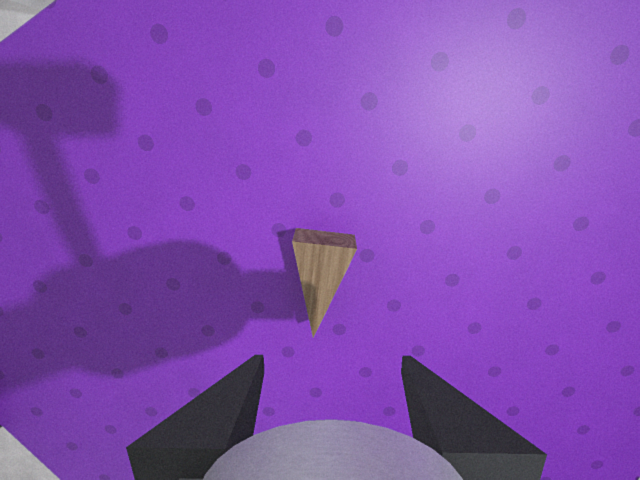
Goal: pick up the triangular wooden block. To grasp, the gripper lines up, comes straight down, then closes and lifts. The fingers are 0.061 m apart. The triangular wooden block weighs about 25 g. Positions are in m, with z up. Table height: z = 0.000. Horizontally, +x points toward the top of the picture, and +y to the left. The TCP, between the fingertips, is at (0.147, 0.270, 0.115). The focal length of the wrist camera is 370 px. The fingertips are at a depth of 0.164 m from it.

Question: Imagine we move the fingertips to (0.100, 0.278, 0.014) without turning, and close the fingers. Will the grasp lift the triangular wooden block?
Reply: Yes.

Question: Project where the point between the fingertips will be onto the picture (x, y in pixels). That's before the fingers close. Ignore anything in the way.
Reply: (321, 324)

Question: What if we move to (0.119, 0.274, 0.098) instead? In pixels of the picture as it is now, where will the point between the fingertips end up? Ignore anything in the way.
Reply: (323, 384)

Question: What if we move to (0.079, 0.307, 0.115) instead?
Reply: (257, 470)

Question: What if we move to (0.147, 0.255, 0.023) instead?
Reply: (354, 272)

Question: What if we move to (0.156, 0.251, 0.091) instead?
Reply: (371, 315)

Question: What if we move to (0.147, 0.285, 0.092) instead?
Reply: (303, 331)

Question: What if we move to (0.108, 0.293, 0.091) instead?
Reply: (288, 391)

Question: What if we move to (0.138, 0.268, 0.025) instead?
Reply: (334, 285)

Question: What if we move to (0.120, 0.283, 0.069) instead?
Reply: (308, 347)
